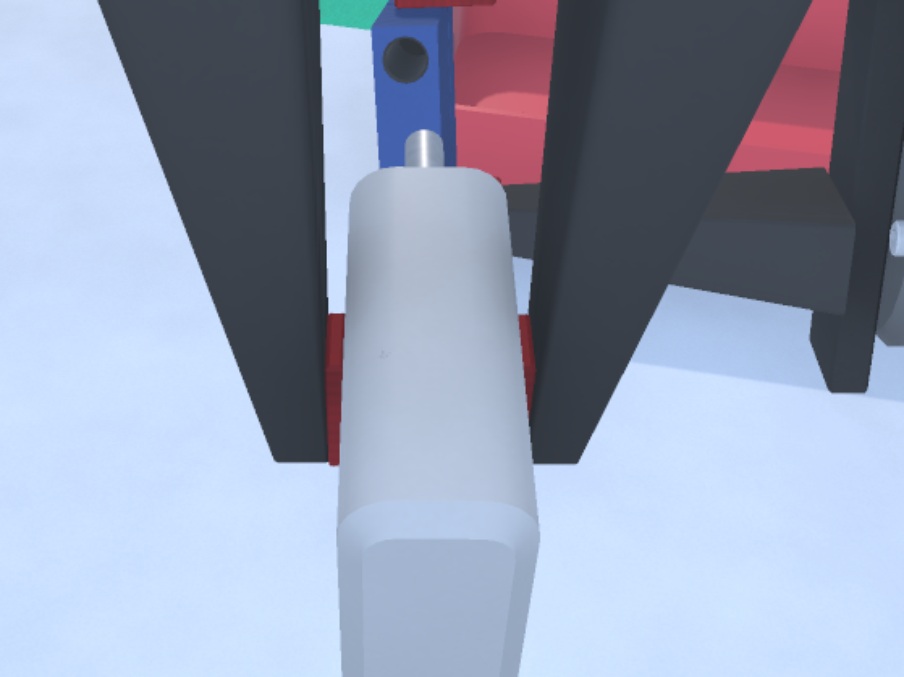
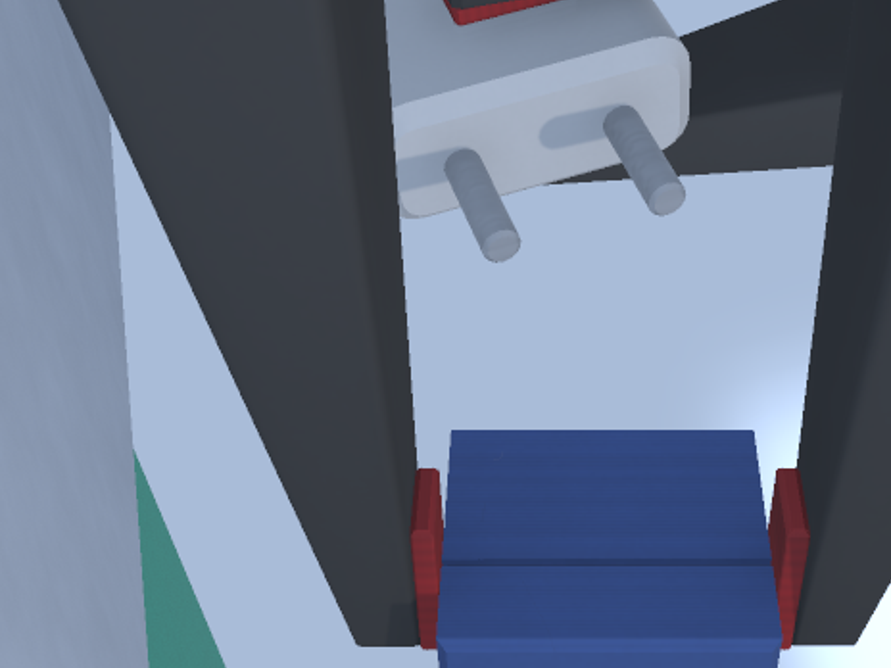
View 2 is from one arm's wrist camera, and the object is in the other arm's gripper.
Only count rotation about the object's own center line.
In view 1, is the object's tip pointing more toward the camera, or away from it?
Away

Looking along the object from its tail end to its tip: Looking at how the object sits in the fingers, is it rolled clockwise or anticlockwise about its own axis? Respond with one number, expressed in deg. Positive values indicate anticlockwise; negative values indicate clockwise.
0
